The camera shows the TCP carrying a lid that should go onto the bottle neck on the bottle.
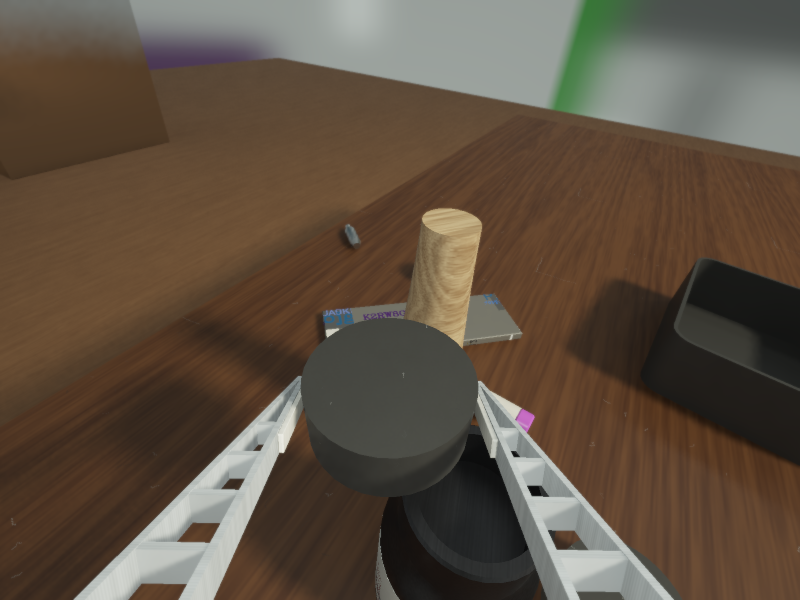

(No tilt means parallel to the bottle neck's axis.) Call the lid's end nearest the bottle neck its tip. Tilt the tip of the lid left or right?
Left
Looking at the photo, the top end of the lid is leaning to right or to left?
left
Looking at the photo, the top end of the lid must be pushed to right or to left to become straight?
right
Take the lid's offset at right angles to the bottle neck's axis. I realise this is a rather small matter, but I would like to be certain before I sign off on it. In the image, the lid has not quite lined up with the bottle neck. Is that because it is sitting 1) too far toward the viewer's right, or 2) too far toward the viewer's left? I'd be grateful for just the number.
2
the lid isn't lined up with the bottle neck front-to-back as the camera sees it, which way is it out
back, away from the camera
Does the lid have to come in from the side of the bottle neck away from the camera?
Yes
